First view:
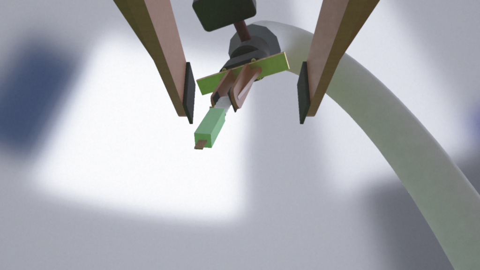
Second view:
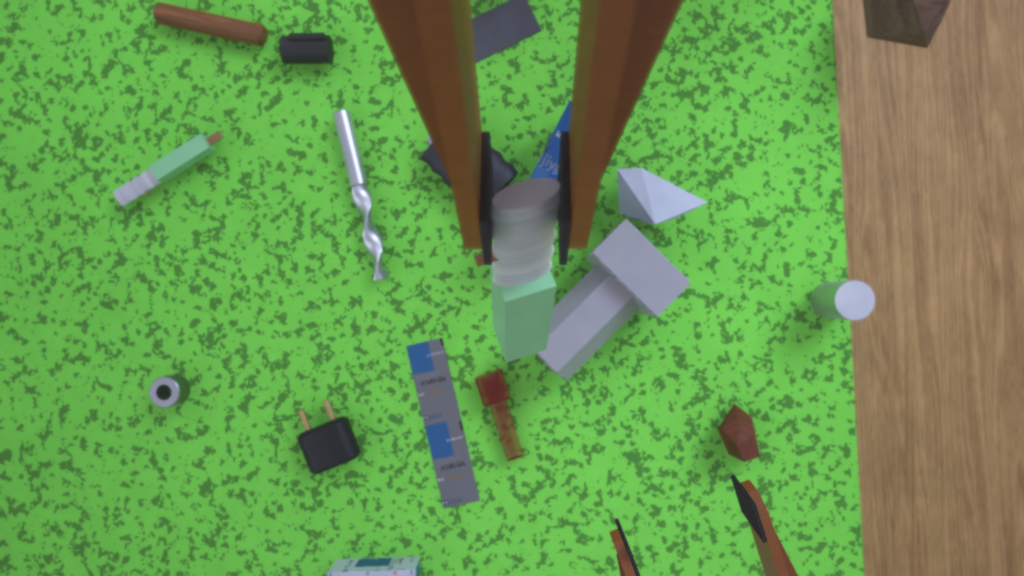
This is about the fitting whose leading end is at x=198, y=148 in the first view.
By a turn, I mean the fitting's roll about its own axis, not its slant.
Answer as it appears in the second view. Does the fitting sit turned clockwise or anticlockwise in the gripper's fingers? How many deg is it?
19° anticlockwise

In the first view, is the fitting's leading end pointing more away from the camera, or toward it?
toward

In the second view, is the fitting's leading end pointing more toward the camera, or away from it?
away
